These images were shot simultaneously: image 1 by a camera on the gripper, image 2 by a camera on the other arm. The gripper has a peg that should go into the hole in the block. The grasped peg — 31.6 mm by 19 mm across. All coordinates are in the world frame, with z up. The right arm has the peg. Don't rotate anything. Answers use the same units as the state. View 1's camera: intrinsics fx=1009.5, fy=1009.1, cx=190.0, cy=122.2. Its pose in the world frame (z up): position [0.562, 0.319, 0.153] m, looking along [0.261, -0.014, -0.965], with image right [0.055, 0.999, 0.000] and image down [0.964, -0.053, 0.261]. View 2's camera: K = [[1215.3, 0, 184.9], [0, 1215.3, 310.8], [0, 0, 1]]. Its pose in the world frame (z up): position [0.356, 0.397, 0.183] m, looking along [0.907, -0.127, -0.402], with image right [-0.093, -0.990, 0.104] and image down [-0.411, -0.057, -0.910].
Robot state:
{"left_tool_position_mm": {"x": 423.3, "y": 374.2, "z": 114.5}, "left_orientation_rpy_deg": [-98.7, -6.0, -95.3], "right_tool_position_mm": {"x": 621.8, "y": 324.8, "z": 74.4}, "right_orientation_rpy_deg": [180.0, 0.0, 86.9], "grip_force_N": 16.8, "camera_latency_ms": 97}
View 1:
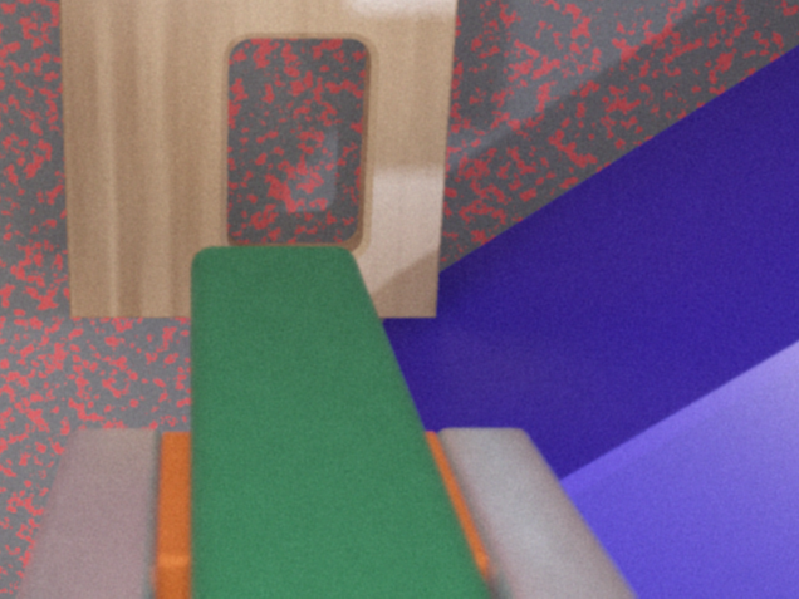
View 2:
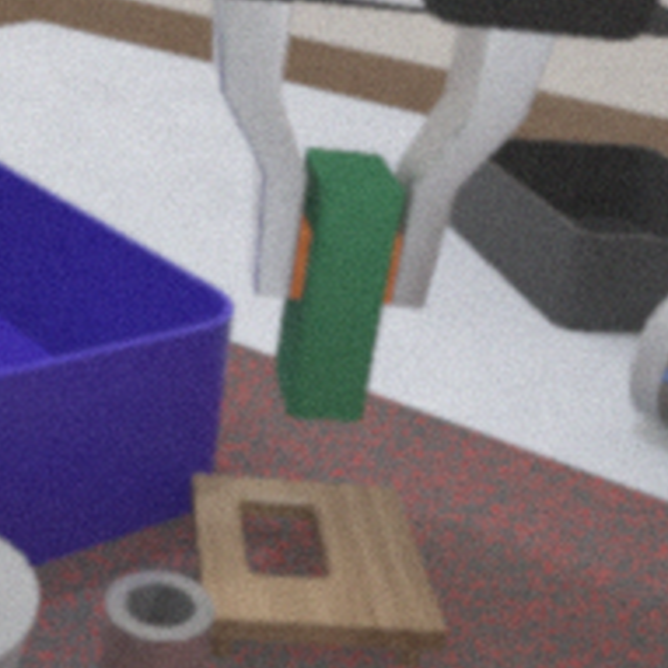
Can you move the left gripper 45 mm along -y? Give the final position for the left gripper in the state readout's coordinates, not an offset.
{"x": 423.3, "y": 329.2, "z": 114.5}
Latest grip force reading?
16.8 N
